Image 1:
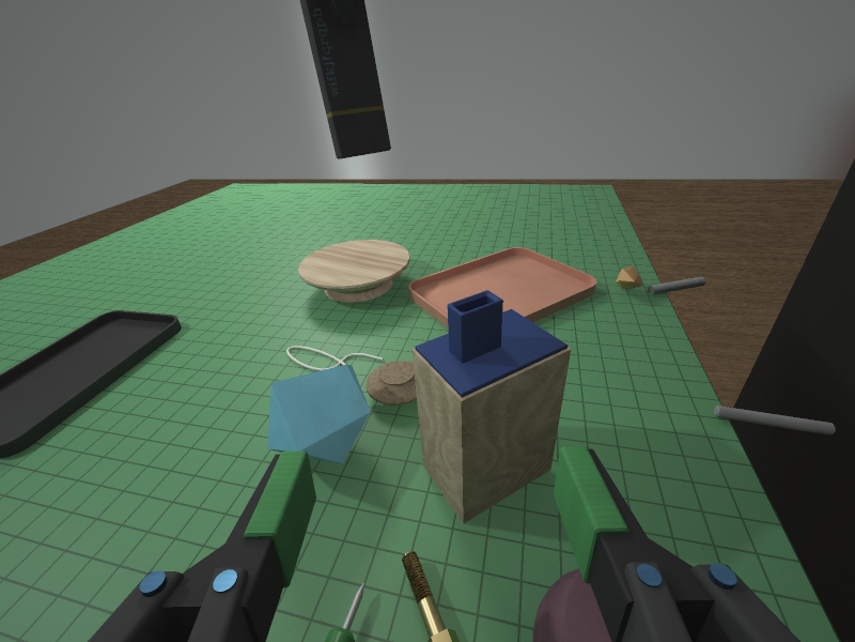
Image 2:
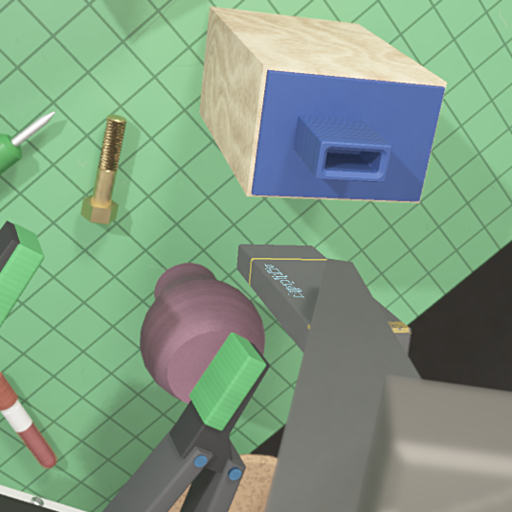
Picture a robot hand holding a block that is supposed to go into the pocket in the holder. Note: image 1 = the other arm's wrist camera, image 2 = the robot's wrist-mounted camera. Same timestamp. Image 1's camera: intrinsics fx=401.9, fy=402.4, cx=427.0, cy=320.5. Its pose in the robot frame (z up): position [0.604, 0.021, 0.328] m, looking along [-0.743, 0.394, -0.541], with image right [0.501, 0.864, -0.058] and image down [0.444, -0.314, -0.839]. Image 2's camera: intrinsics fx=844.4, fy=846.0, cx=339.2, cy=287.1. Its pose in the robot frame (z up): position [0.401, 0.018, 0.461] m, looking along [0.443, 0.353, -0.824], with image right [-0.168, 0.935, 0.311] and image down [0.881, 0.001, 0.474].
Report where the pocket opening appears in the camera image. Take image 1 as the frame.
(475, 301)

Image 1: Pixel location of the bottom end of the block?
(364, 154)

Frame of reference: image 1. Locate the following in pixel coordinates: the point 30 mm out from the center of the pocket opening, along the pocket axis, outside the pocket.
(475, 236)

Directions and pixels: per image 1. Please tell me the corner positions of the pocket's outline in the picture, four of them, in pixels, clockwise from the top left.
(454, 304), (486, 293), (495, 299), (463, 311)

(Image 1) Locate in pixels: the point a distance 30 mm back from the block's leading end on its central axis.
(340, 40)

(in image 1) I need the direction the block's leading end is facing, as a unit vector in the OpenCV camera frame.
[0.16, 0.91, 0.39]

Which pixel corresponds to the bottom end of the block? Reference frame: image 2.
(274, 257)

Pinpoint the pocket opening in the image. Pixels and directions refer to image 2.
(354, 162)

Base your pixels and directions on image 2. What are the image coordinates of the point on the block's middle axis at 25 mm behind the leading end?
(309, 292)

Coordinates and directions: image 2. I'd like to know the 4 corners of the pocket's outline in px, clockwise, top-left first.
(329, 150), (383, 153), (379, 174), (325, 172)

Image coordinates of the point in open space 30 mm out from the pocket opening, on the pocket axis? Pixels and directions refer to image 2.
(391, 202)

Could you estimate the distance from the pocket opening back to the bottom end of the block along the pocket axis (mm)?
66.6 mm

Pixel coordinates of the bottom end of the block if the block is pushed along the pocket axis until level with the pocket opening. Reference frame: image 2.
(215, 151)

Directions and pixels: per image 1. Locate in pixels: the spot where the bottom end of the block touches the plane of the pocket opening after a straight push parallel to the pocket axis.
(388, 331)

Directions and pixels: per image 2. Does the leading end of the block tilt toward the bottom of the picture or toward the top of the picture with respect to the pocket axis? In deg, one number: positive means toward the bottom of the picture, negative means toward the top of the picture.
11

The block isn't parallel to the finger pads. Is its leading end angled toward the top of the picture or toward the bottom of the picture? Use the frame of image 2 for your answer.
down

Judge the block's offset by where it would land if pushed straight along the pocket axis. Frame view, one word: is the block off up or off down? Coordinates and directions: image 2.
up

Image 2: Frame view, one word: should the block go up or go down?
down

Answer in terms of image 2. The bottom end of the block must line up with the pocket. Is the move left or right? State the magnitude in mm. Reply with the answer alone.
right, 41.1 mm

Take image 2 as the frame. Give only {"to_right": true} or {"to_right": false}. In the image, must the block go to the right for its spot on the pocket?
{"to_right": true}

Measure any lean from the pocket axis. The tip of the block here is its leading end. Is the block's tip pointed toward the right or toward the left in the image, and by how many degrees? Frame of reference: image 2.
Toward the left, 2°

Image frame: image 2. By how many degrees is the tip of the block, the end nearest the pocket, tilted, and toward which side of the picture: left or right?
2° to the left

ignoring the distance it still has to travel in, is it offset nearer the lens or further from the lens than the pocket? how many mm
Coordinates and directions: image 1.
nearer the lens, 19.4 mm

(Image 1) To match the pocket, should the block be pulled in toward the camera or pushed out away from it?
Pushed out

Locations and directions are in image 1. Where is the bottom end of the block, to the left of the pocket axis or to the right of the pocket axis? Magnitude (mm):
left, 37.2 mm

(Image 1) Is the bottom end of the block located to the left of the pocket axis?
yes
